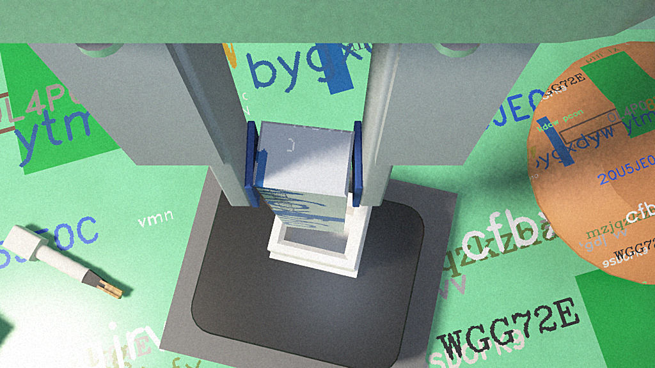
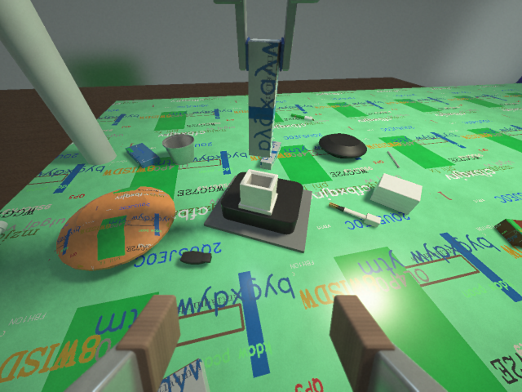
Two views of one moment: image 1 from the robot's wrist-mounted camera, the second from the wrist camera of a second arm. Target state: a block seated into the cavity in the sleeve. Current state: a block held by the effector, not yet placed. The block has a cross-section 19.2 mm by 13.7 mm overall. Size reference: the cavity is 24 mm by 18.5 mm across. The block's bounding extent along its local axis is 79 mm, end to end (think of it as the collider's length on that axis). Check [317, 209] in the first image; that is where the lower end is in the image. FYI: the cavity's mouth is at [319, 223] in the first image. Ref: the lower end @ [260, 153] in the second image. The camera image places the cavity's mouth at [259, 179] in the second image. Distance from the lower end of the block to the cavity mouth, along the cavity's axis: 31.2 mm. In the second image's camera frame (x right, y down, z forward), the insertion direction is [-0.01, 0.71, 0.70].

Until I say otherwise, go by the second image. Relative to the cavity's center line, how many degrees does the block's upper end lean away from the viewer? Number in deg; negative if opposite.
0.0
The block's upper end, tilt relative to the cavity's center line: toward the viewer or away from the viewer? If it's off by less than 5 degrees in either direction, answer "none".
none
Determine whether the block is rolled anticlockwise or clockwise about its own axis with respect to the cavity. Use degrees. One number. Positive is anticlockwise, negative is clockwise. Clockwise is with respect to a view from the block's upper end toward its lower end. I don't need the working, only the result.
6.0
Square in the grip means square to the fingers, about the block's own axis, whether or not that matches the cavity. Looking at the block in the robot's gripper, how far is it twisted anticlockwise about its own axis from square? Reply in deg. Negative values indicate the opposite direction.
-7.1
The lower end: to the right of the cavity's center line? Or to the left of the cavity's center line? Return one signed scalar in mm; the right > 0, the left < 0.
-0.3
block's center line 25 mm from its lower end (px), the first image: [314, 198]
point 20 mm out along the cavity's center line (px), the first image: [317, 216]
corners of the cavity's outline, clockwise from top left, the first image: [294, 193], [355, 206], [344, 253], [283, 239]
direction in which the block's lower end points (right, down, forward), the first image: [0.02, 0.18, 0.98]
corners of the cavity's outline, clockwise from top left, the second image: [251, 172], [272, 176], [268, 186], [246, 182]
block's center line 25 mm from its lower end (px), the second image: [261, 126]
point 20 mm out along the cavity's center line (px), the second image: [260, 162]
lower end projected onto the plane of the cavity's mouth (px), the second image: [259, 179]
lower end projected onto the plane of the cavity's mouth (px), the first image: [320, 220]
